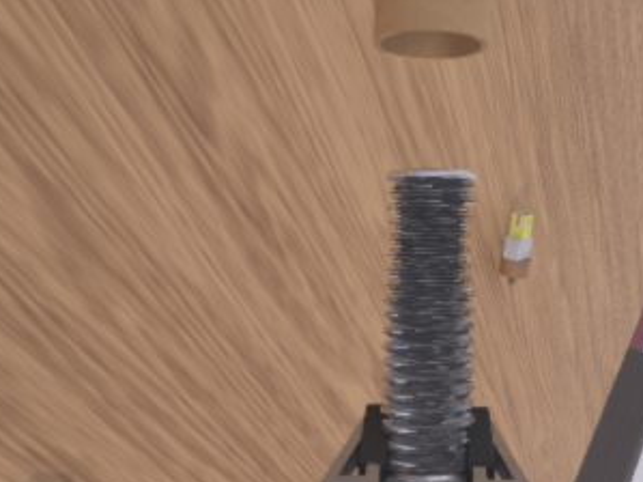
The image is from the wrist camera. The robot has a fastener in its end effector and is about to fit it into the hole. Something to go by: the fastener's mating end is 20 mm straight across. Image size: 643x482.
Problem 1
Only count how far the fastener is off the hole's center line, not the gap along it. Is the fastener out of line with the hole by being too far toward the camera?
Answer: No

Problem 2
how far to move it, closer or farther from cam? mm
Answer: closer, 5.2 mm

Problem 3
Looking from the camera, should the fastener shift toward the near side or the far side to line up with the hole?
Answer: Near side
